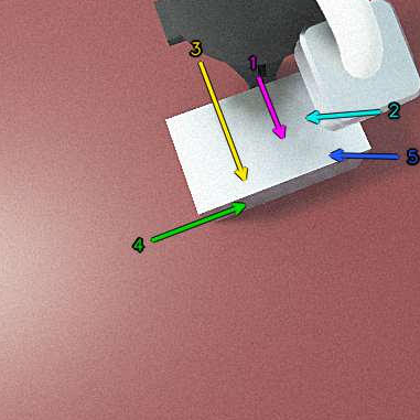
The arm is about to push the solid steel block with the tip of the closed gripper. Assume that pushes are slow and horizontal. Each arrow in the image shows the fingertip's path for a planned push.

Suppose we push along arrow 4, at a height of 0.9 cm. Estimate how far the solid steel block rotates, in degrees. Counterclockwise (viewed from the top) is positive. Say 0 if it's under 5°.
14
